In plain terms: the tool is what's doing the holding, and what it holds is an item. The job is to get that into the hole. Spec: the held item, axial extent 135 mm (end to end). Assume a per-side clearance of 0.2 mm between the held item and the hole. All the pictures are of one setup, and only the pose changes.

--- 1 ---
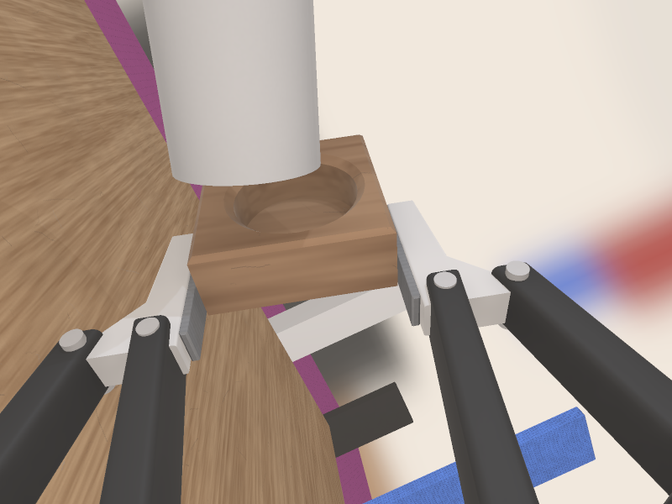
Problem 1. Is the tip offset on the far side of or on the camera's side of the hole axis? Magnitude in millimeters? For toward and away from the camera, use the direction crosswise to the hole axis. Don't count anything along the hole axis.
camera's side, 9.5 mm
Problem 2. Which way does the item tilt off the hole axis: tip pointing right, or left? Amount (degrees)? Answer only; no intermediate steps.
left, 7°
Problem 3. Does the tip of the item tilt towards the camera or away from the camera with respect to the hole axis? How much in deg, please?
towards, 17°
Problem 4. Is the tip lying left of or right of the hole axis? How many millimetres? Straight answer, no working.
left, 9.3 mm
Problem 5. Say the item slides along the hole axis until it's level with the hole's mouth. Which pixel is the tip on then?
x=261, y=217

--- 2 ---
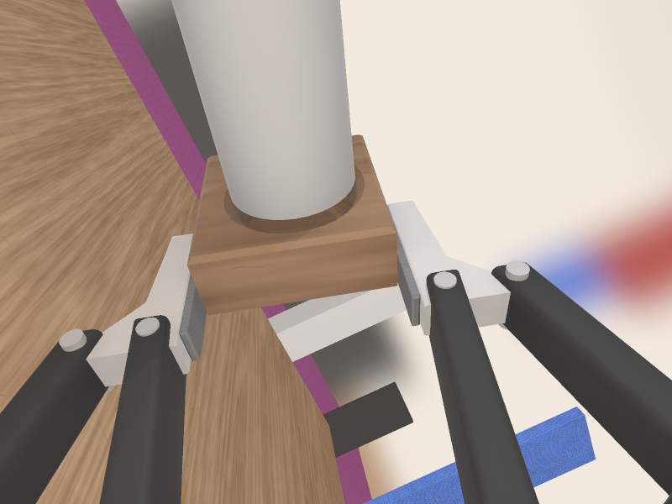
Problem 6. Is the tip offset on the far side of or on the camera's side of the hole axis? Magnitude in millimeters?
0.0 mm
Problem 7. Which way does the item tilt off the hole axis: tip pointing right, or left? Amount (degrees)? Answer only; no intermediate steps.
0°
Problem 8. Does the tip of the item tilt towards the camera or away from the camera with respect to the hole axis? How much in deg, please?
0°
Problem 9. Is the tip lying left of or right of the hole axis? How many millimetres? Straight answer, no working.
0.0 mm
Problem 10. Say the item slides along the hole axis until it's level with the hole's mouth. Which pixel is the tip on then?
x=293, y=188

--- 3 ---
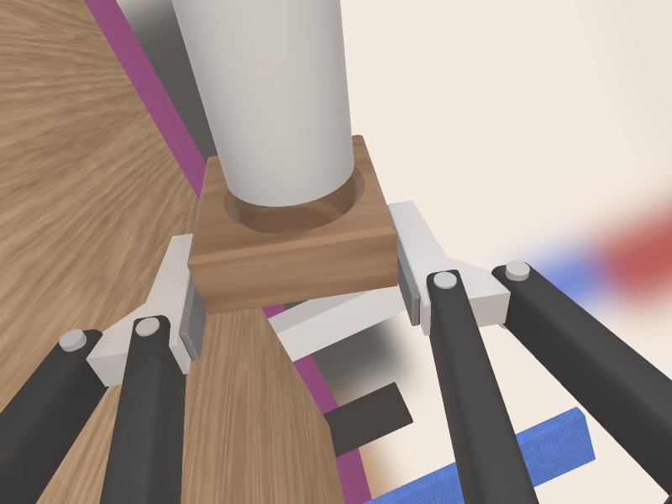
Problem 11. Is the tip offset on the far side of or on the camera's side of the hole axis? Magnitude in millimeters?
0.0 mm
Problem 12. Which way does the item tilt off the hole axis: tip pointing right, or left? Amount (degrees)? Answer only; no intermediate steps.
0°
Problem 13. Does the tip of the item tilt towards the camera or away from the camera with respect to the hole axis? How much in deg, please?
0°
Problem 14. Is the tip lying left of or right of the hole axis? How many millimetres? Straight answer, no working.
0.0 mm
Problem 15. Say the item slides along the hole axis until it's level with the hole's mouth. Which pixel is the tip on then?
x=294, y=188

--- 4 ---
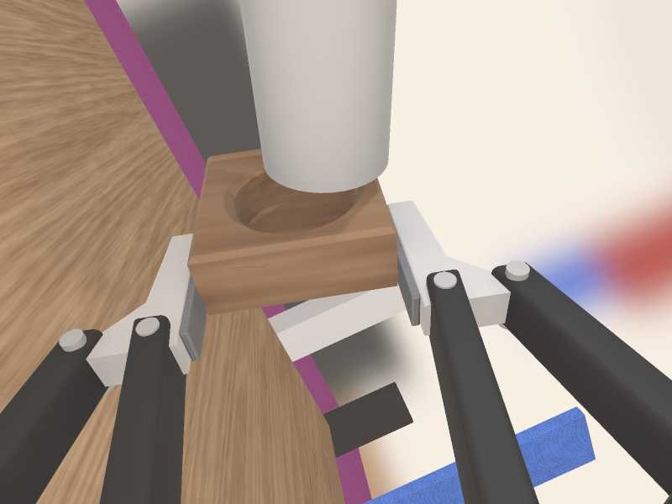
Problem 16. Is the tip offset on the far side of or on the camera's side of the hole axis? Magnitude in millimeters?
far side, 3.5 mm
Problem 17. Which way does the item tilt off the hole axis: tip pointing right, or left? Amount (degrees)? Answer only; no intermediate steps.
left, 4°
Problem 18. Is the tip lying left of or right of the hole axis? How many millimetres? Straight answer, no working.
right, 9.2 mm
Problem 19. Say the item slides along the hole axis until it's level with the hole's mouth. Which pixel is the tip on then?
x=328, y=176

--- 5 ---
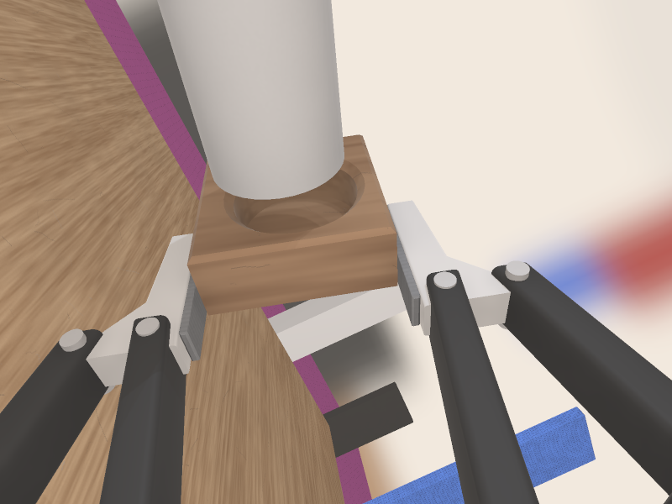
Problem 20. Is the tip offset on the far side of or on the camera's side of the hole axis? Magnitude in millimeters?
camera's side, 1.7 mm
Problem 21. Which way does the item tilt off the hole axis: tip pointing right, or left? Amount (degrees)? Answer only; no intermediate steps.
left, 1°
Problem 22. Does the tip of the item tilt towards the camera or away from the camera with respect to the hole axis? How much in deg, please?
away, 1°
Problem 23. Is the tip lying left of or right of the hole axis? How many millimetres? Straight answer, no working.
left, 2.4 mm
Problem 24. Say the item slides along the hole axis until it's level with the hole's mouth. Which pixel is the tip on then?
x=285, y=194

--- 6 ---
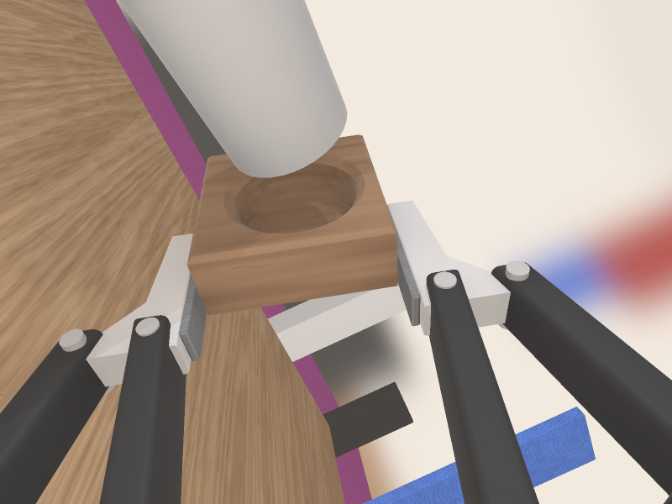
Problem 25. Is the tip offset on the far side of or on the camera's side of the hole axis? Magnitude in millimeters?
far side, 8.2 mm
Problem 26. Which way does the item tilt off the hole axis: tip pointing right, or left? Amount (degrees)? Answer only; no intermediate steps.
right, 15°
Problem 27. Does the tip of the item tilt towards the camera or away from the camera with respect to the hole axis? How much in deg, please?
away, 10°
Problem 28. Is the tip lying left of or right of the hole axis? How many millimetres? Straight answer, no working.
right, 1.0 mm
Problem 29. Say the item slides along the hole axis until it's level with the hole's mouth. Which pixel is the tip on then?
x=294, y=171

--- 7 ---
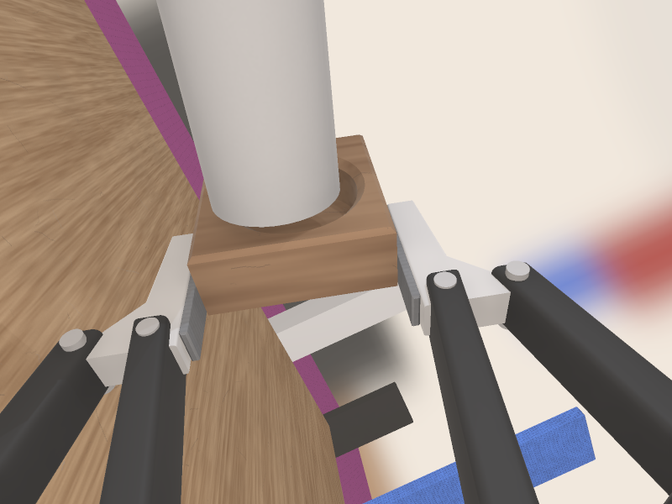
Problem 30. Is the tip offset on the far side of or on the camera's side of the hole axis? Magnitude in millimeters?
camera's side, 3.4 mm
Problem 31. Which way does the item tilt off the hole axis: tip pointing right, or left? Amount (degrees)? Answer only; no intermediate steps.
left, 2°
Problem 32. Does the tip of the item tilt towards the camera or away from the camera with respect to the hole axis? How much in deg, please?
towards, 6°
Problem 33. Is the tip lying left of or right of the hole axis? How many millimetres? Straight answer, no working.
left, 4.6 mm
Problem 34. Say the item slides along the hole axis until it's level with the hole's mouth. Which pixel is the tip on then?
x=277, y=199

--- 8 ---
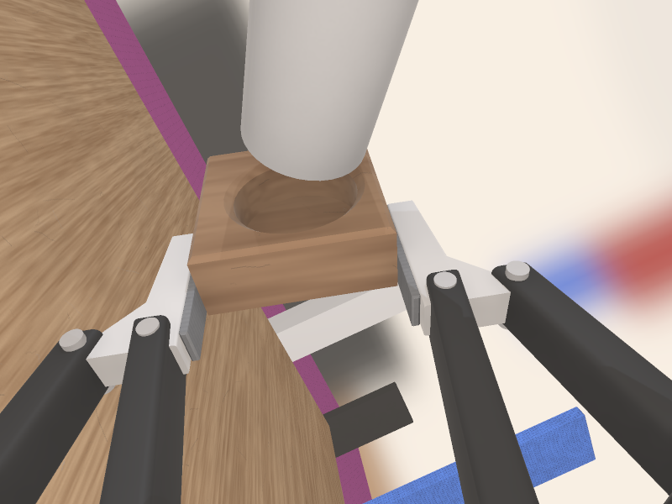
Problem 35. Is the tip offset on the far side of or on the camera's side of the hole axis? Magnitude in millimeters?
far side, 6.5 mm
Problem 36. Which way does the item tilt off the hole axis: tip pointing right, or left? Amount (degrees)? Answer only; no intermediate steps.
left, 16°
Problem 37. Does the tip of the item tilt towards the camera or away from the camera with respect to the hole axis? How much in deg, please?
away, 14°
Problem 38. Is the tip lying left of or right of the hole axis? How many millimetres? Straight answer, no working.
right, 5.0 mm
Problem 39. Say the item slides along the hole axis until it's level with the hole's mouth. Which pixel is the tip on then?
x=310, y=172
